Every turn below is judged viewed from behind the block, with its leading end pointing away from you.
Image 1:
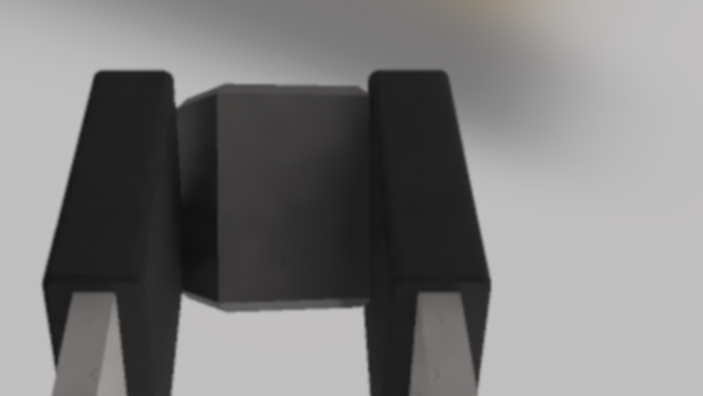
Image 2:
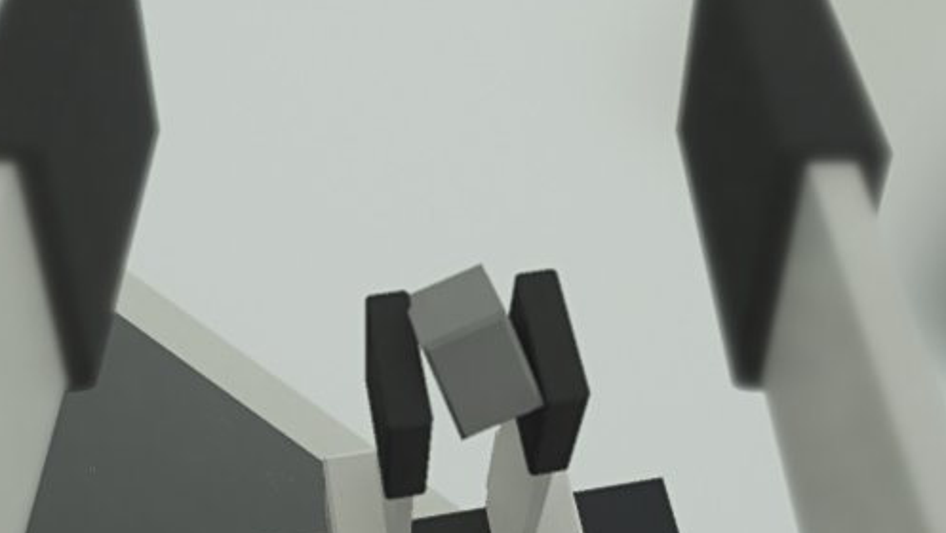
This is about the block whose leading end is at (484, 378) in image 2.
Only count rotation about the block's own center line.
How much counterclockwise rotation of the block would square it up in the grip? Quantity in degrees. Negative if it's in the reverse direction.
+17
